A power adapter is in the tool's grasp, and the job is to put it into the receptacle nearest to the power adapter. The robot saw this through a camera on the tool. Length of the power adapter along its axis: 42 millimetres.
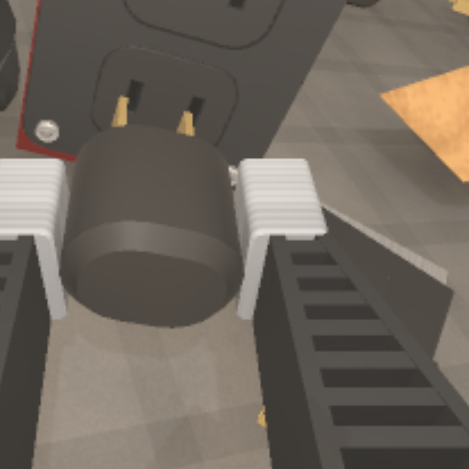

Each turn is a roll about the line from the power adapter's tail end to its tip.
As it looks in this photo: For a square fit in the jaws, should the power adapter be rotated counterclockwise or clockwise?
Counterclockwise
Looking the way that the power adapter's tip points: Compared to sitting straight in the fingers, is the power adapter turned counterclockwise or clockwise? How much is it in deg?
Clockwise, 15.8°
